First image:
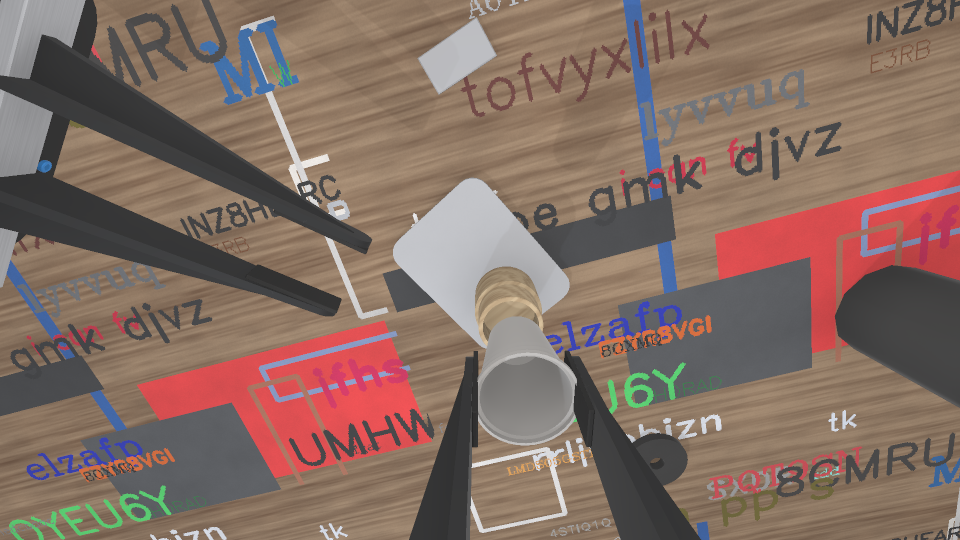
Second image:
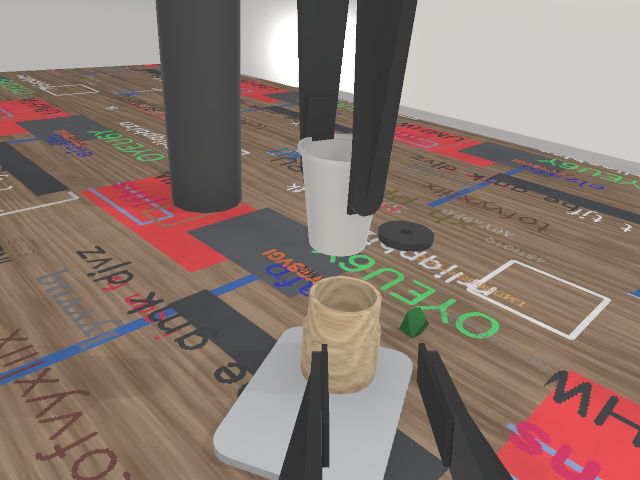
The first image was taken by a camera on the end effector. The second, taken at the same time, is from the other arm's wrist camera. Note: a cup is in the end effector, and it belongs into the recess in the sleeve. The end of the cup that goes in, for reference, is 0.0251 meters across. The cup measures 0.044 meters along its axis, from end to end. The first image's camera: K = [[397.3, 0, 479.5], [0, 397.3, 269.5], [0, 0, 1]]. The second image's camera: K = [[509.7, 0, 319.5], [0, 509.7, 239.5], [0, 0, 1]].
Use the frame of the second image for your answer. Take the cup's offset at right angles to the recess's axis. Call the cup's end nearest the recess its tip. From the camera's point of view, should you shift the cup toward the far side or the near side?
The far side
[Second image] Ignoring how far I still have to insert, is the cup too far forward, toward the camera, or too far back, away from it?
It's too far forward.
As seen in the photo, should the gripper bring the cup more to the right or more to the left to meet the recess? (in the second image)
It should bring it more to the right.
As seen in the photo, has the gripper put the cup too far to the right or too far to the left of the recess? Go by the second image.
It has put it too far to the left.
